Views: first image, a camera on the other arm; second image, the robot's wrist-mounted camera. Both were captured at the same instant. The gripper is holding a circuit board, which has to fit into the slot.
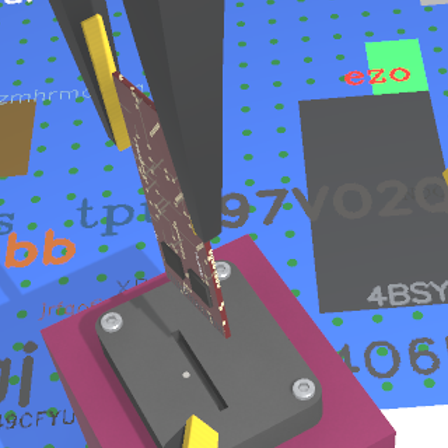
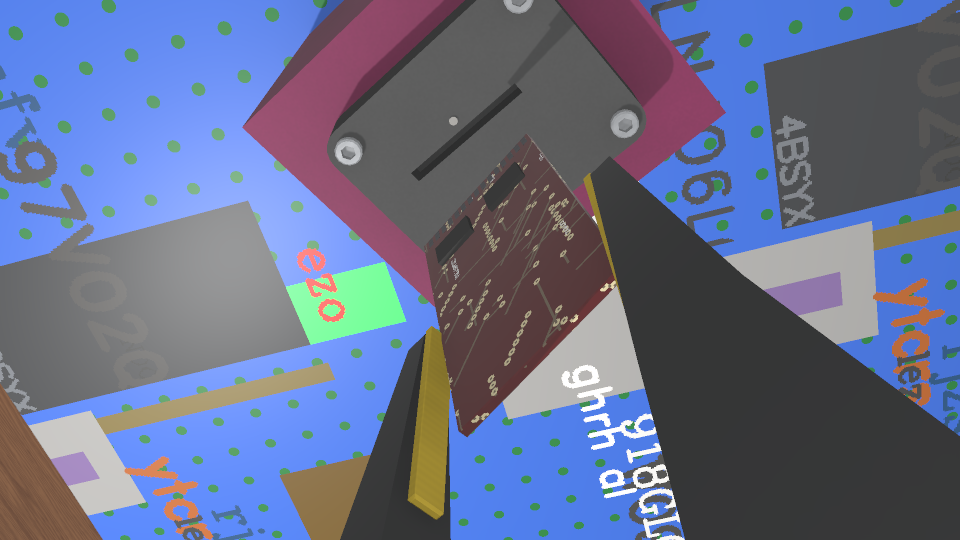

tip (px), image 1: [198, 306]
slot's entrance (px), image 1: [198, 369]
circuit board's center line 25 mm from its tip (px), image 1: [181, 239]
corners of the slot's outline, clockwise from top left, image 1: [170, 333], [178, 329], [228, 407], [220, 411]
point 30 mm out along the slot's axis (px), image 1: [186, 309]
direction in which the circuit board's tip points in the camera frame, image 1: [0.11, 0.69, 0.72]
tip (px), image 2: [477, 193]
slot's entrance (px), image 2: [465, 133]
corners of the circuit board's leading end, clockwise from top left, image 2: [526, 133], [531, 138], [429, 250], [423, 246]
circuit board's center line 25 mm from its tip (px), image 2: [494, 236]
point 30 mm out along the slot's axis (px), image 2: [466, 181]
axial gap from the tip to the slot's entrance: 29.2 mm
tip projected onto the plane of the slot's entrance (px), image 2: [474, 144]
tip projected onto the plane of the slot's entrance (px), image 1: [209, 364]

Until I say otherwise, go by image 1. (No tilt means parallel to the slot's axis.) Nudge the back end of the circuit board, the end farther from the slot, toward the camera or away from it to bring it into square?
Toward the camera

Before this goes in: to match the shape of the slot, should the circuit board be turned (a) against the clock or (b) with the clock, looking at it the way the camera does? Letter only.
b

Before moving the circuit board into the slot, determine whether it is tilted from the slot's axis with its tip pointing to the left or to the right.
right

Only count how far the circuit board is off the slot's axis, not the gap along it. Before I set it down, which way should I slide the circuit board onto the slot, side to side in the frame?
Left

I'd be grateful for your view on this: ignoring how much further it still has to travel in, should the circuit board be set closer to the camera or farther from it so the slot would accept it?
closer

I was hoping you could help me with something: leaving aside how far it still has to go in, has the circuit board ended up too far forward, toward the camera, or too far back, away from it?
back

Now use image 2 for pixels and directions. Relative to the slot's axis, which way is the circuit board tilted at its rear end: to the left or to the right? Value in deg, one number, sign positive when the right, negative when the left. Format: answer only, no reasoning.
6.3

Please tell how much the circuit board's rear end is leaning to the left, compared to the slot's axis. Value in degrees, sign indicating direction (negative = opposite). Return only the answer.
-6.3
